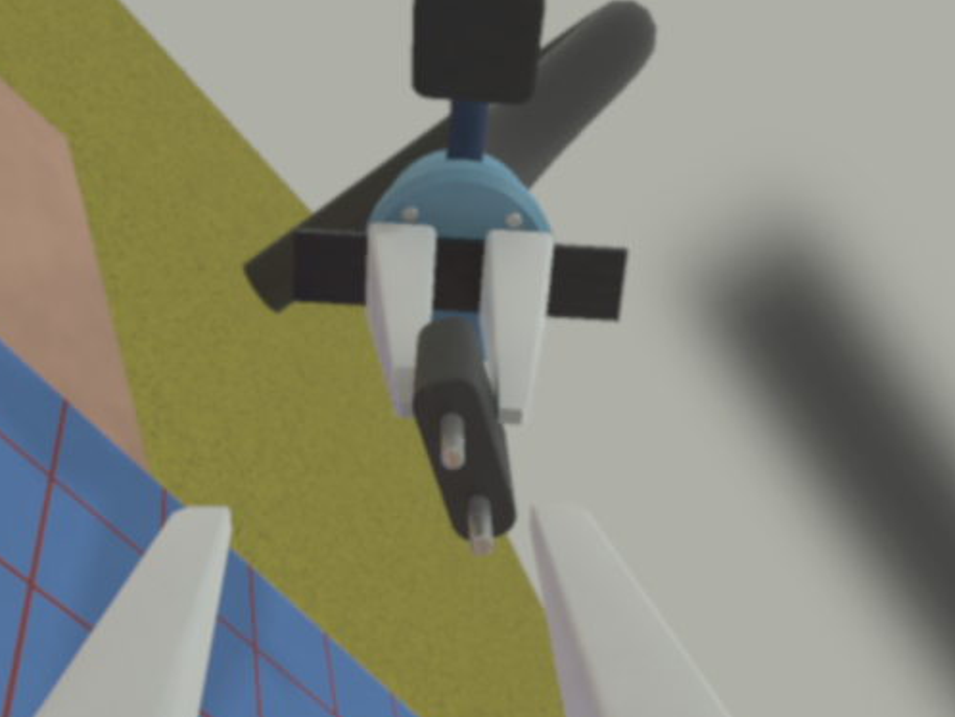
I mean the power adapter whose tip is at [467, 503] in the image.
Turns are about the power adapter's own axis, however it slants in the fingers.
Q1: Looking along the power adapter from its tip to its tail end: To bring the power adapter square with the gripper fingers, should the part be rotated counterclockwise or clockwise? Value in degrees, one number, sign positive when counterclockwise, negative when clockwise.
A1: -21

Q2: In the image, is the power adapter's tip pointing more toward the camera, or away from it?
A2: Toward
